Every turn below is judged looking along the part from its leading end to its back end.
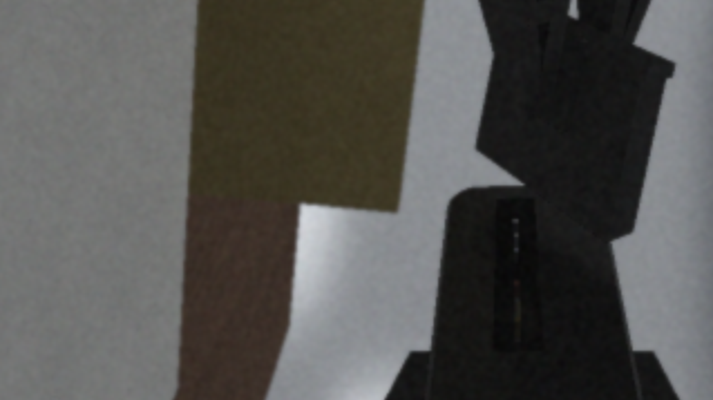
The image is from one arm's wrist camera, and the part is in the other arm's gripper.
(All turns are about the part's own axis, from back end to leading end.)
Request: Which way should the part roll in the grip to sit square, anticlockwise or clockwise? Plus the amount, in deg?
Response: 2° anticlockwise
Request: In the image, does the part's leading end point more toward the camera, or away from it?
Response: away
